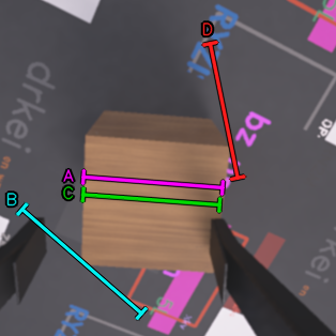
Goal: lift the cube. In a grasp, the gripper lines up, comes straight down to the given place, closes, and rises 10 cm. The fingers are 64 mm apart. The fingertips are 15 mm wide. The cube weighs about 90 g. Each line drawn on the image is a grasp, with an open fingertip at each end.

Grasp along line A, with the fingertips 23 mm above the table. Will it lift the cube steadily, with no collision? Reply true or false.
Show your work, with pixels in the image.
Open fingertips: (83, 176) and (222, 187)
Way in: clear.
The fingers overlap it by 30 mm from their tips.
Width at the pads: 52 mm
Once gripped, the pads press on it head-on.
Weight: about 90 g
Center of mass: (153, 183), 1 mm horizontally from the middle of where it's gripped
The pads can hold that.
Answer: true
